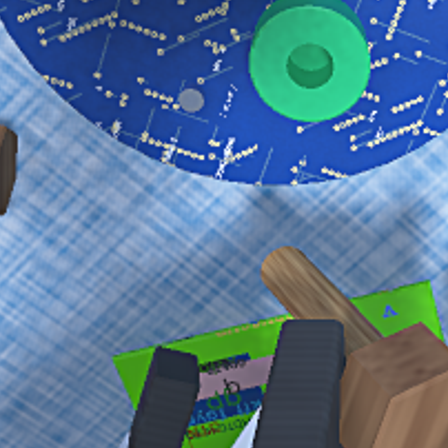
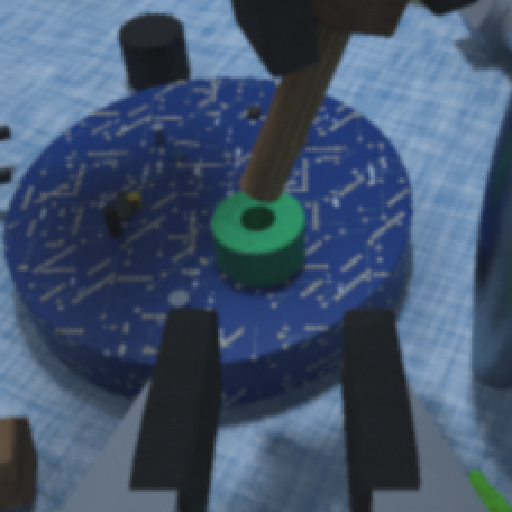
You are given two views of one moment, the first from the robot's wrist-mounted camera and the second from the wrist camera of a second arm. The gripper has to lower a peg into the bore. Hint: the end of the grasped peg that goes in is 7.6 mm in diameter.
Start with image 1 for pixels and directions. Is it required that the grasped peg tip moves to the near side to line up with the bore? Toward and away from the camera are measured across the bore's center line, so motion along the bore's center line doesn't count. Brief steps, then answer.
Image 1: tip at [283, 268], bore at [310, 66]
Image 2: tip at [260, 189], bore at [257, 218]
Let g be the gap along the axis, d the offset away from image 1's camera, and s the offset to the right in image 1
s ≈ -3.2 mm
In image 1 it looks 31.0 mm out along the axis: 0.3 g + 0.95 d + 0.03 s = 31.0
In image 2 it looks 5.0 mm out along the axis: 0.7 g - 0.7 d + 0.13 s = 5.0
Solving: g = 30.8 mm, d = 23.0 mm
Answer: yes
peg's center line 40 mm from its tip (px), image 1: [412, 408]
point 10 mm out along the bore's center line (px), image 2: [254, 185]
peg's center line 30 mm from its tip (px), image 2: [323, 38]
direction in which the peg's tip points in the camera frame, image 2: [-0.35, 0.75, 0.56]
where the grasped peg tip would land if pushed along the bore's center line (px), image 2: [271, 298]
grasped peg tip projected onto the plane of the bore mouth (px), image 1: [288, 185]
